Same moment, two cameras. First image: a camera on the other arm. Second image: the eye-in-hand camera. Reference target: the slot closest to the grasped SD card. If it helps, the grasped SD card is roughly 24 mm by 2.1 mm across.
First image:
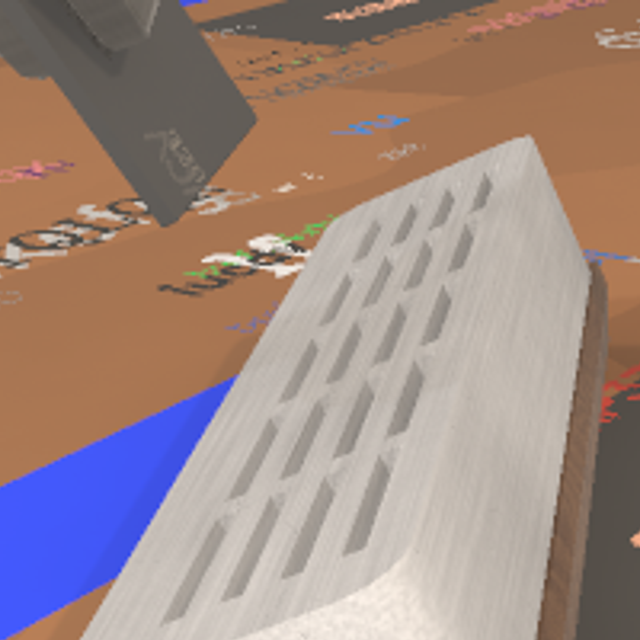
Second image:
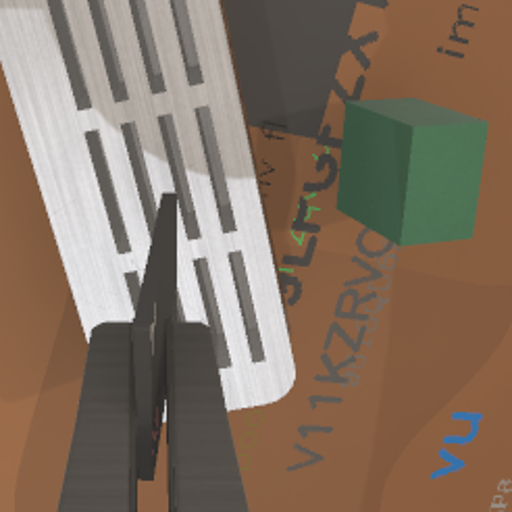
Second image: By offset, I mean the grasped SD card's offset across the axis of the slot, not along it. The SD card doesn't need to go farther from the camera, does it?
No, it doesn't.
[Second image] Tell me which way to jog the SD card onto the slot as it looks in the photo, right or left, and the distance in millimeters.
Right, 1.2 millimeters
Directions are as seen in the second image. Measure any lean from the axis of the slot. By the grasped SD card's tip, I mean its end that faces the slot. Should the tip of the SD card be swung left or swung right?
It should be swung left.
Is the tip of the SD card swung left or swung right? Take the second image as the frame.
It's swung right.
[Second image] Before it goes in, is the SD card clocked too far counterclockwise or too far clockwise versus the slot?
clockwise
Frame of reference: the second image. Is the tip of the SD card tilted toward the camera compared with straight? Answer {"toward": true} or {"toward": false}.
{"toward": true}
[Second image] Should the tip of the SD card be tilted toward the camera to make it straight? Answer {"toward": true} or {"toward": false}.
{"toward": false}
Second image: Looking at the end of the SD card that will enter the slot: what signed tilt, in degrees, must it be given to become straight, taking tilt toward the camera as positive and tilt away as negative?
-6.4°
